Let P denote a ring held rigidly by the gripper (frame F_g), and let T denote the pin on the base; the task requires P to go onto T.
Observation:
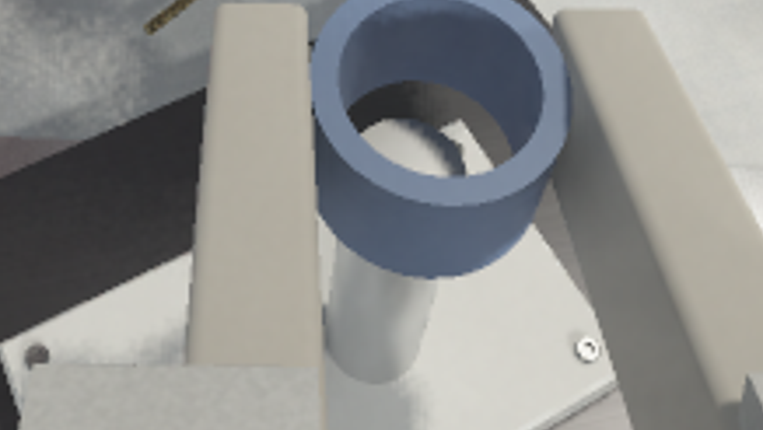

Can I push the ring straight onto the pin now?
Yes. It's lined up and straight, so push it straight on.
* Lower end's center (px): [421, 162]
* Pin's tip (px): [406, 173]
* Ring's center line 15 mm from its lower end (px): [434, 105]
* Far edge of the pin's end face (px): [417, 120]
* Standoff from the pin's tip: 1 mm
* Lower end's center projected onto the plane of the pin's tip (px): [421, 165]
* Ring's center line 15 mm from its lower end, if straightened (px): [434, 104]
